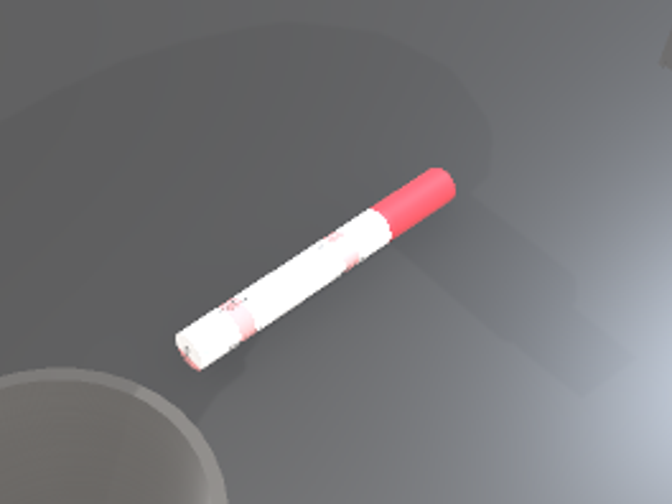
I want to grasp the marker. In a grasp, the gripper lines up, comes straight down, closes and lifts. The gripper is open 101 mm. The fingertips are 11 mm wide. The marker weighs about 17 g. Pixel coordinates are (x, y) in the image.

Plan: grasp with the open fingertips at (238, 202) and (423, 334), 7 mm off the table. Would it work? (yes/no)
yes
